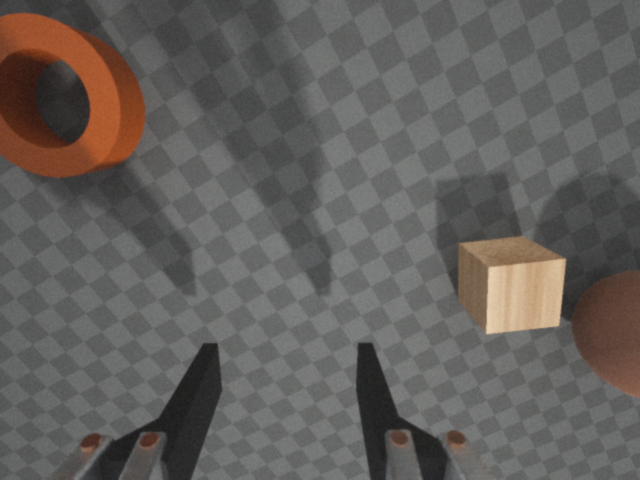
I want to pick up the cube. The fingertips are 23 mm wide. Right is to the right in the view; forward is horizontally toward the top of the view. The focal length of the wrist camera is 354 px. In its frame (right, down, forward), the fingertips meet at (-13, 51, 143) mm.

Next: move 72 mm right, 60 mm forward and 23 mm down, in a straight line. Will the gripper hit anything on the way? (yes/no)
yes

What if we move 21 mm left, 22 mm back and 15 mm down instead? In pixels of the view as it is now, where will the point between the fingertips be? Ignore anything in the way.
(246, 388)

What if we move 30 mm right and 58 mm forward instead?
(367, 229)

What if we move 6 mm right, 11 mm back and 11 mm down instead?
(304, 371)

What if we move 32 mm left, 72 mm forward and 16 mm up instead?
(169, 197)

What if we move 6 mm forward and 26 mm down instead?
(292, 319)

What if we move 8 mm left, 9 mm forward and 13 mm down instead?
(271, 330)

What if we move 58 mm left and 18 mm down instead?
(161, 343)

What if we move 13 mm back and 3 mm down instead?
(290, 387)
